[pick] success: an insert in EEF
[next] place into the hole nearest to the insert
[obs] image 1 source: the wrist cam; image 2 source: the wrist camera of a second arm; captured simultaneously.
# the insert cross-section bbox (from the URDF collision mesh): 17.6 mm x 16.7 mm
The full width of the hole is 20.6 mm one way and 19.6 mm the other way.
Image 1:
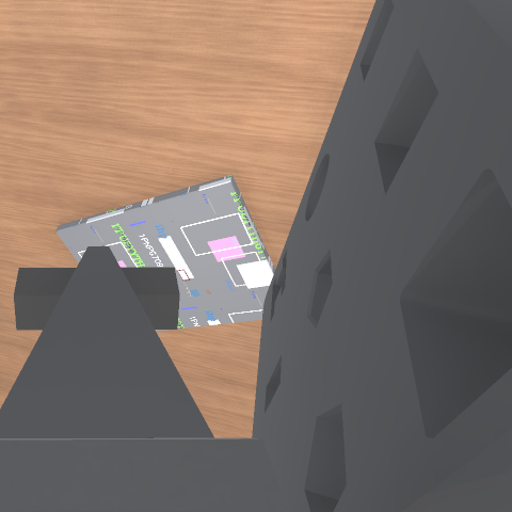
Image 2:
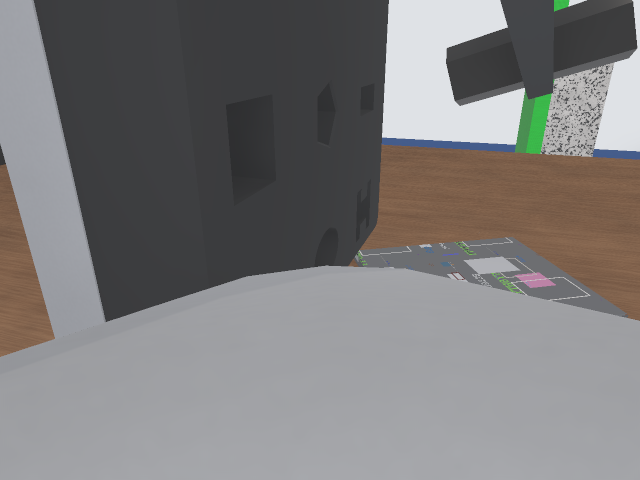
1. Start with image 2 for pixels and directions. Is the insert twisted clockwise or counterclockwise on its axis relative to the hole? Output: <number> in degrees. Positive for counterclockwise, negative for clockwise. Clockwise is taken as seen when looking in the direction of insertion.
+3
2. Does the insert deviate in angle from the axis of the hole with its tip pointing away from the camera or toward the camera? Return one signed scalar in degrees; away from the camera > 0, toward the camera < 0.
+2
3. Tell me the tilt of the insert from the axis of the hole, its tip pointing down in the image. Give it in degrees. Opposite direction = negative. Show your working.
Tip at [452, 78]
30 mm back along its center line: [564, 44]
If it were straight, that would be at [563, 81]
The difference has a component of 37.3 px up in the image
At about 3.96 px/mm, that's 37.3 / 3.96 = 9.4 mm
Its tail end leans asin(9.4 / 30) = 18° that way, so its tip points down in the image
Answer: +18
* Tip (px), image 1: [174, 299]
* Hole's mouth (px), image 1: [319, 289]
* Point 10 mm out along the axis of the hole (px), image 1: [282, 281]
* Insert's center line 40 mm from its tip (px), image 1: [35, 299]
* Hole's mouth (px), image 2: [327, 116]
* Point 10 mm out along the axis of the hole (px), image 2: [357, 117]
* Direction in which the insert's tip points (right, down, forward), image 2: [-0.89, 0.16, 0.43]
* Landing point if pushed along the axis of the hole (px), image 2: [332, 76]
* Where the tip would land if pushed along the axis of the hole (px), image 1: [314, 333]
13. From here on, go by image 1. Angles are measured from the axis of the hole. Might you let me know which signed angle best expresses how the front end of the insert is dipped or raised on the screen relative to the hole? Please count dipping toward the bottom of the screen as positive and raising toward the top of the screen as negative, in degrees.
-13°
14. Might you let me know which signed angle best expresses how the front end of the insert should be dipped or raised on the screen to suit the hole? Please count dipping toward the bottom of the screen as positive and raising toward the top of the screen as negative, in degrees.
+13°
